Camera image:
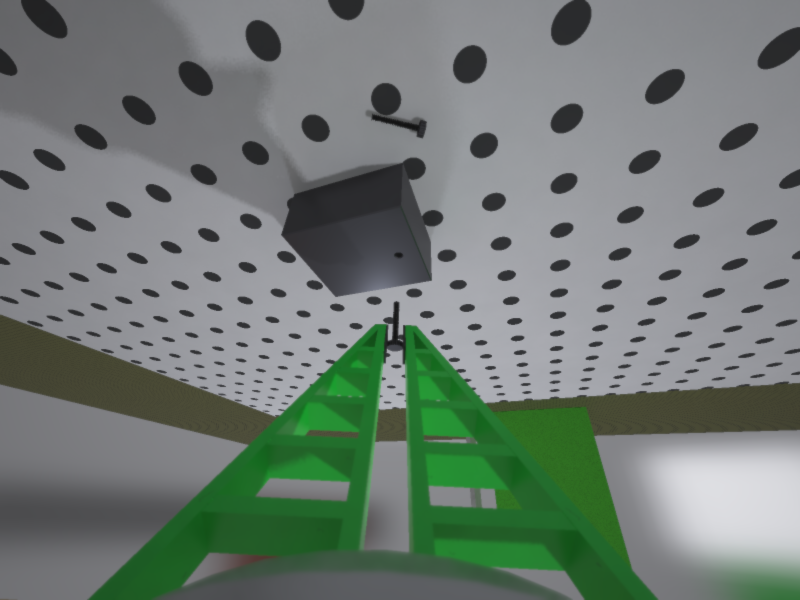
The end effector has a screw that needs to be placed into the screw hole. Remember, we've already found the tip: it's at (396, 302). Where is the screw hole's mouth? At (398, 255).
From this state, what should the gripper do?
It's lined up and straight, so slide it straight in.
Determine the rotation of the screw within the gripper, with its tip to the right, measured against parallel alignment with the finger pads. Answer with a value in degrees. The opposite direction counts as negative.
0
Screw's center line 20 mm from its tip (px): (395, 339)
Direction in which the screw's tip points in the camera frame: [0.04, -0.83, 0.56]
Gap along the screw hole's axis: 30.7 mm
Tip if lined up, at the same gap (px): (396, 302)
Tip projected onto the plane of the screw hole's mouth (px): (398, 255)
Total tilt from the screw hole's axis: 1°
